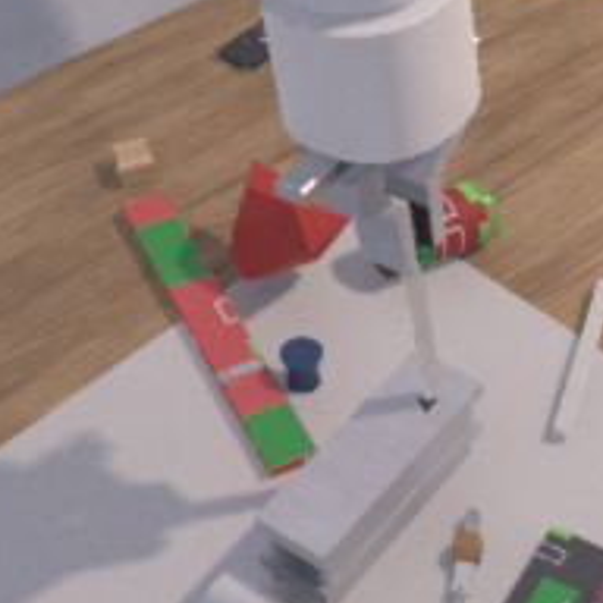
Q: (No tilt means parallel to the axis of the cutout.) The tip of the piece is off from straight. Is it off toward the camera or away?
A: toward

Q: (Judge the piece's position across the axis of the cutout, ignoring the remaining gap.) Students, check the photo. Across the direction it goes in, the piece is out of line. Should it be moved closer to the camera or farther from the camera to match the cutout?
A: Closer

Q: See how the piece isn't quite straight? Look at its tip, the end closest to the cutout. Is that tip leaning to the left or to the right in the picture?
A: Right
